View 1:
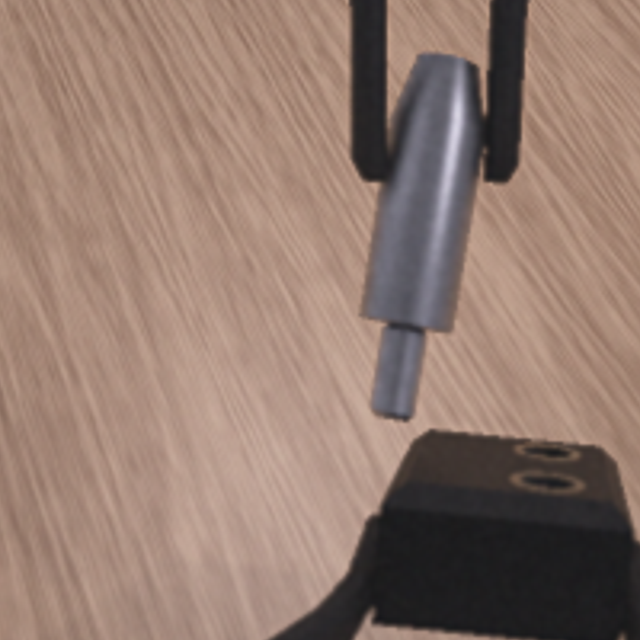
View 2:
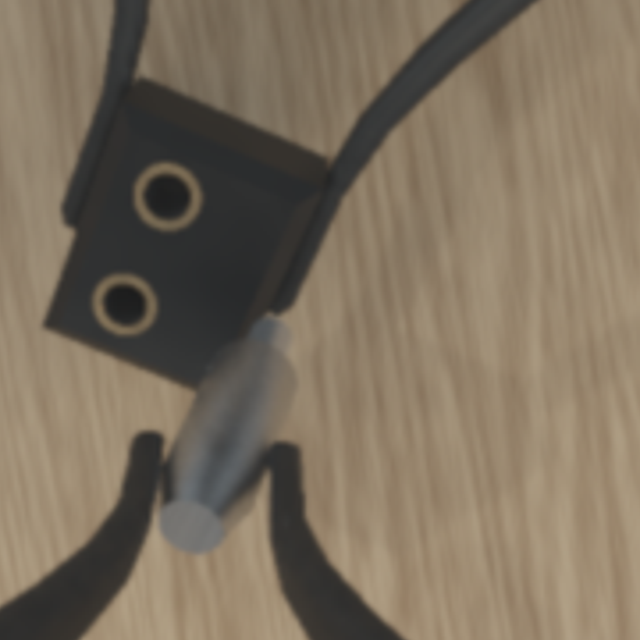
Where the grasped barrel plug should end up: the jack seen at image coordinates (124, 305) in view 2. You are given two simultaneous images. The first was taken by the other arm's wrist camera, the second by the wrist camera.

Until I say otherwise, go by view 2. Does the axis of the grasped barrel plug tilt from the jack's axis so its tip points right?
yes
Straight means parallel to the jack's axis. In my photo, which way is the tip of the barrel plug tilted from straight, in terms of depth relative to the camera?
Toward the camera
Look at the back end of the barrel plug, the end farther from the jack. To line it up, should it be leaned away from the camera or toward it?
Toward it
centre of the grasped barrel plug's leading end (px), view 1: (390, 419)
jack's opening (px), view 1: (547, 451)
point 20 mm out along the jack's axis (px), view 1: (565, 285)
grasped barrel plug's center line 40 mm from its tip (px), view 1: (448, 64)
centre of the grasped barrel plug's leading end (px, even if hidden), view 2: (273, 332)
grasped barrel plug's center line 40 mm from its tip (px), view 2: (190, 527)
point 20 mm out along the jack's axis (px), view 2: (95, 369)
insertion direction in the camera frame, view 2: [0.14, -0.53, 0.84]
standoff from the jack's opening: 3.3 mm
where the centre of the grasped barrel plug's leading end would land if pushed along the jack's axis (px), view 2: (275, 322)
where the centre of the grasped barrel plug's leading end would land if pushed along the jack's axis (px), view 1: (389, 446)
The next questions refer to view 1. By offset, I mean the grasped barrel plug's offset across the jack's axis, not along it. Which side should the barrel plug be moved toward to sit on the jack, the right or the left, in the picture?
right
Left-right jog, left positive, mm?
-19.2 mm
